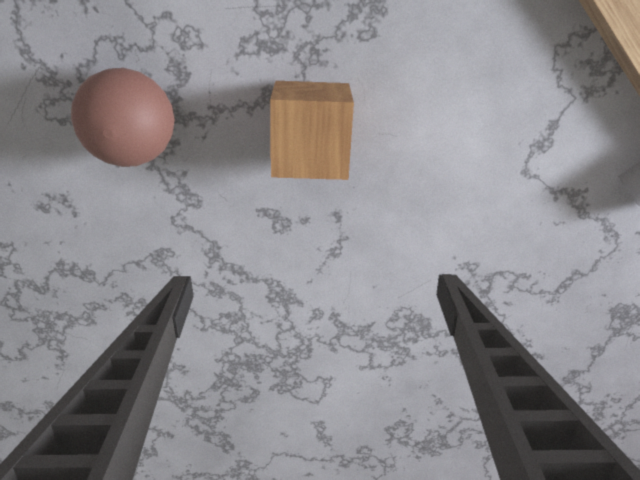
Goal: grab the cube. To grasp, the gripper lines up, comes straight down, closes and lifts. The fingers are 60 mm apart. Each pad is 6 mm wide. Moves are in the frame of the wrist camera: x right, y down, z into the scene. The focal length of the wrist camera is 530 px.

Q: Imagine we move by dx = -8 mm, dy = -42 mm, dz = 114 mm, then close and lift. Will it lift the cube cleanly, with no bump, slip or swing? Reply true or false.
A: false

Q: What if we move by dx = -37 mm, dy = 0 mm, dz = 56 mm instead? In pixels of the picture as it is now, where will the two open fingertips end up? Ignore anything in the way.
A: (126, 272) and (297, 271)

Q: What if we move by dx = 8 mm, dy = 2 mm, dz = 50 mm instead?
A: (250, 279) and (427, 278)

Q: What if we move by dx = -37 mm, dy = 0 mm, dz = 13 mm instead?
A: (66, 281) and (289, 280)

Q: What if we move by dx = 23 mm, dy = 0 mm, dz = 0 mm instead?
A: (287, 286) and (531, 284)

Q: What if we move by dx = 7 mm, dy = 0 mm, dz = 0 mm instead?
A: (220, 286) and (465, 284)

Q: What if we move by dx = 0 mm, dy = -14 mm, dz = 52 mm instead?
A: (229, 232) and (403, 231)

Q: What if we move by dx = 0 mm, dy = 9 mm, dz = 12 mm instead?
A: (203, 315) and (427, 314)

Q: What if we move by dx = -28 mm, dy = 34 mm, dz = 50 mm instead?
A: (145, 375) and (322, 373)
